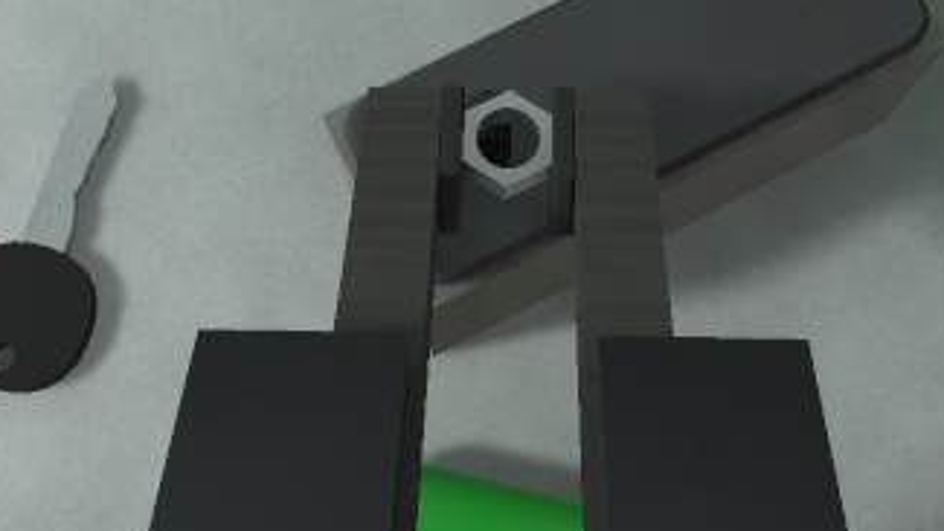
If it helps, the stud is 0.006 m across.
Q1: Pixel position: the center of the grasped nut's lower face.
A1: (506, 152)
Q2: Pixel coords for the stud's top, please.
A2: (487, 113)
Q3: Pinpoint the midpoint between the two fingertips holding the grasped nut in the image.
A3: (507, 115)
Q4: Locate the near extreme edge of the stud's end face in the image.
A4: (488, 137)
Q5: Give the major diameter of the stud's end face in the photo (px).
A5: 51 px
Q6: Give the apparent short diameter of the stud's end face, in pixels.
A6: 48 px
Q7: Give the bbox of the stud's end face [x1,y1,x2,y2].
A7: [462, 89, 513, 137]
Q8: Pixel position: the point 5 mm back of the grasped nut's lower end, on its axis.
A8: (507, 138)
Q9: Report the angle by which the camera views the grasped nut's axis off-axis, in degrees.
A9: 18°
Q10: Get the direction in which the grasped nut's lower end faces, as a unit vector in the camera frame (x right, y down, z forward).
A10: [-0.05, 0.38, 0.92]
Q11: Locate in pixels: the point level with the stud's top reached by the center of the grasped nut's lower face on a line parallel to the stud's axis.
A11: (506, 156)
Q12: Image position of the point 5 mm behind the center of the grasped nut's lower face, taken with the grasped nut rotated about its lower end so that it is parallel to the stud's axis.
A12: (506, 139)
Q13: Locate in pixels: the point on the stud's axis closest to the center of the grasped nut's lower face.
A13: (487, 109)
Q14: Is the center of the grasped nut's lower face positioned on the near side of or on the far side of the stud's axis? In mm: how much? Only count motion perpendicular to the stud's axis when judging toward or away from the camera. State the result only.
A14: near side, 5 mm
